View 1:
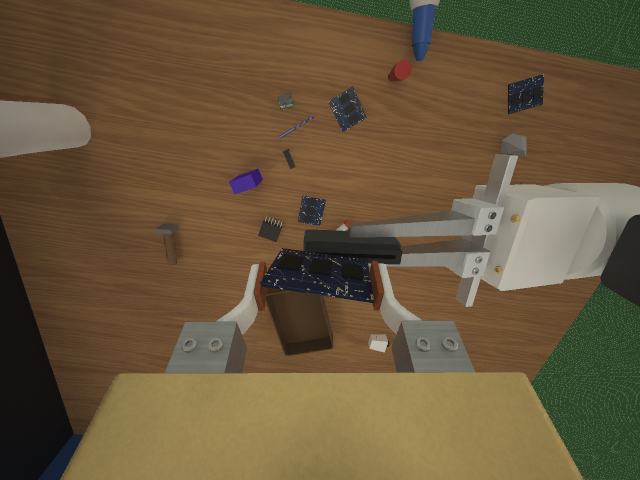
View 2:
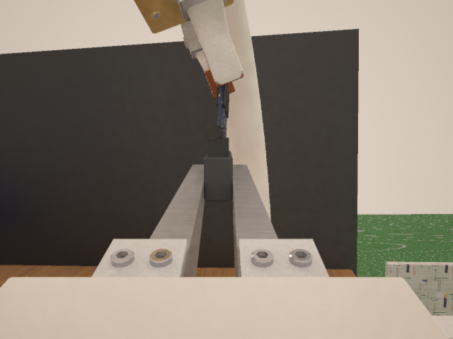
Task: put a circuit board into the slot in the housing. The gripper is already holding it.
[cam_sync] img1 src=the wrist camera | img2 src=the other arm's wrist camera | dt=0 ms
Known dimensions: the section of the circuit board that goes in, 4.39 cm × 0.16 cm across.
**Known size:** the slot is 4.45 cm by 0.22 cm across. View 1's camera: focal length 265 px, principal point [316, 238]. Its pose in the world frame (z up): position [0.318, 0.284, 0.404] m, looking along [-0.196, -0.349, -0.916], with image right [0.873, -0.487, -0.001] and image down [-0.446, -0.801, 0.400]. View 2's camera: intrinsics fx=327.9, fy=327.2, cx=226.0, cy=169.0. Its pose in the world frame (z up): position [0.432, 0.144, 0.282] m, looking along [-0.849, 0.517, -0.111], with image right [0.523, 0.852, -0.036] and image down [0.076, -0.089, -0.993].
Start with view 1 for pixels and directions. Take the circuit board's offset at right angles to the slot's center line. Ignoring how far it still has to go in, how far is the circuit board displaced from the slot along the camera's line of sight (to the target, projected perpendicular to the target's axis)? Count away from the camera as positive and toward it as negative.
-4.7 mm

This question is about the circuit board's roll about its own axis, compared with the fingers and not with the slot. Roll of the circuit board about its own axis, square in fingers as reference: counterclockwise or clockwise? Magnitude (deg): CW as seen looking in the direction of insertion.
6° clockwise

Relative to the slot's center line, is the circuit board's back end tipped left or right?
left

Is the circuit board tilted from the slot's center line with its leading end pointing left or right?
right

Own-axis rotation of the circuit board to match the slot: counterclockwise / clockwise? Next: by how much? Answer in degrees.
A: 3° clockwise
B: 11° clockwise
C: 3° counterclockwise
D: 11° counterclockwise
C

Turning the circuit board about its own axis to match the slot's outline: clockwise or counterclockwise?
counterclockwise

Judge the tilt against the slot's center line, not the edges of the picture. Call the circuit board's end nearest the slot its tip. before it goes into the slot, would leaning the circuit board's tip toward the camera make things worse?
no

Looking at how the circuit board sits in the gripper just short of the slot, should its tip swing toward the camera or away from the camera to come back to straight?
Its tip should swing 3° toward the camera.

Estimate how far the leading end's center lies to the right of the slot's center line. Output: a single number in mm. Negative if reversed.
-14.9
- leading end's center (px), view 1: [324, 255]
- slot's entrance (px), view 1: [353, 256]
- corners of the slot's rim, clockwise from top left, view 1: [311, 252], [396, 255], [395, 259], [310, 256]
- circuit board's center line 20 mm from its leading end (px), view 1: [320, 272]
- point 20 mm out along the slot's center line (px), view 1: [359, 274]
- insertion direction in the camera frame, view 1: [0.00, -0.37, 0.93]
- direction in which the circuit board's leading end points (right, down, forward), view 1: [0.11, -0.33, 0.94]
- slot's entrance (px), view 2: [219, 137]
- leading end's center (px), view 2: [222, 132]
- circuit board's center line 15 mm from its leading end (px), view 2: [223, 102]
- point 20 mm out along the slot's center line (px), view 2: [219, 92]
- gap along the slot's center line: 2.6 mm
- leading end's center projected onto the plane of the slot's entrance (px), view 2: [222, 137]
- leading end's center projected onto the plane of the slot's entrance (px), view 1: [324, 252]
